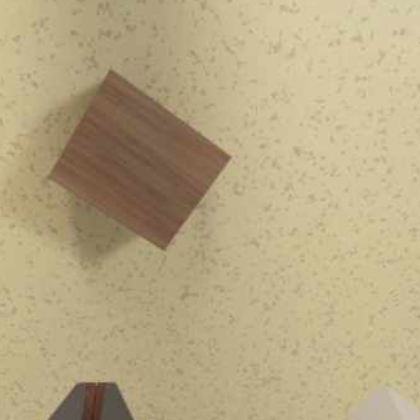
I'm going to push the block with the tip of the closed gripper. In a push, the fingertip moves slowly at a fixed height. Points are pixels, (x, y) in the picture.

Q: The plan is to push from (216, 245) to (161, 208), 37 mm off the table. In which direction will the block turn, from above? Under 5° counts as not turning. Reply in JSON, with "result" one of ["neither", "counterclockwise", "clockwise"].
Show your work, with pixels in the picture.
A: In the picture, it goes mostly left.
The center of mass is at (138, 159). Projected to the push's height, it's at (139, 165).
The push's line passes below the center of mass.
Pushing left, below the center of mass, turns it clockwise.
Answer: {"result": "clockwise"}
